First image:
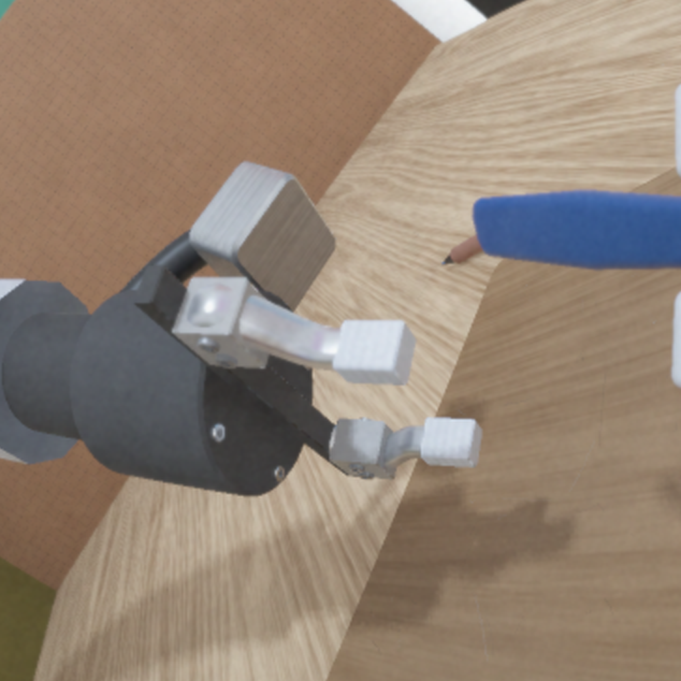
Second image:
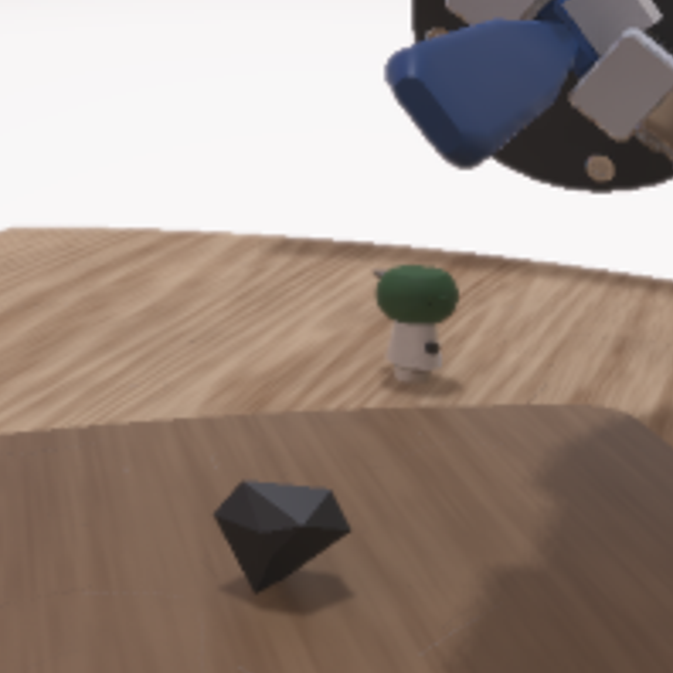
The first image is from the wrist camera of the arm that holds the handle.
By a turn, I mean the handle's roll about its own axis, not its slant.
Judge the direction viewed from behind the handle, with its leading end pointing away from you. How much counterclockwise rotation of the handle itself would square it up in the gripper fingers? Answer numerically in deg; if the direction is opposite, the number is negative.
-16
